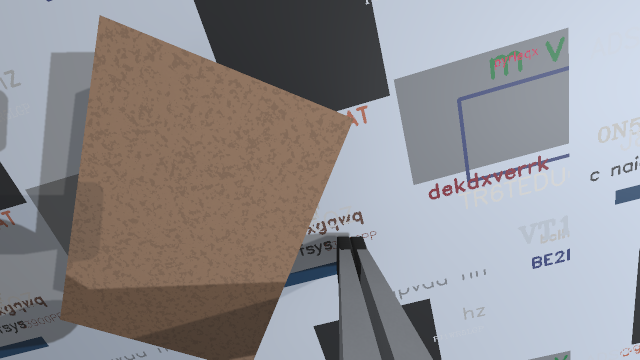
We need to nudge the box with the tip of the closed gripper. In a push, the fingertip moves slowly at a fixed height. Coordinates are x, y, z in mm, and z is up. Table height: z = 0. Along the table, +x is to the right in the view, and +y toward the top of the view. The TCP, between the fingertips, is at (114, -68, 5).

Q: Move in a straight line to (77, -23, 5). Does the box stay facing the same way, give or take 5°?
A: No
